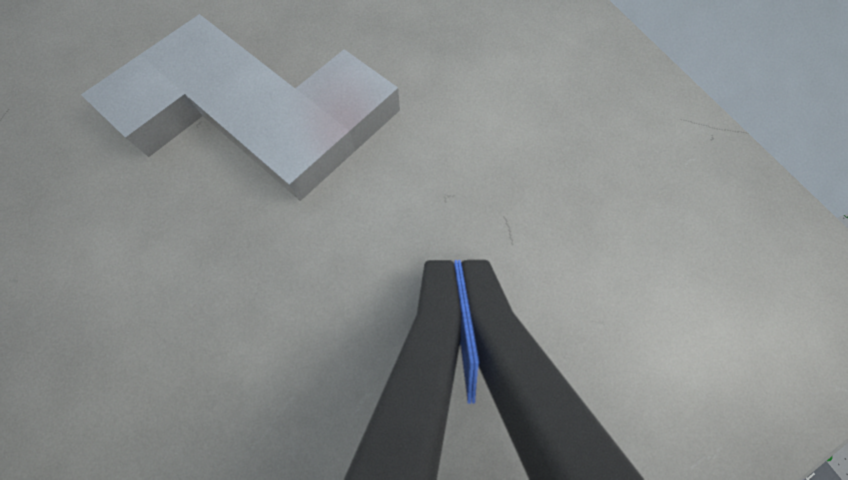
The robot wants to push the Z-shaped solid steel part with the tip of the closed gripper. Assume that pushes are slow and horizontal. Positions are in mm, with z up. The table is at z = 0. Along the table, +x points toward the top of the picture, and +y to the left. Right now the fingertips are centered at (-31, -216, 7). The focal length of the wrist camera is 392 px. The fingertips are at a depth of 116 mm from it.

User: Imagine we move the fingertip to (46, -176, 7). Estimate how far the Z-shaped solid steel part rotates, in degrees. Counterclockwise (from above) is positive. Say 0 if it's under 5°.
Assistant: 26
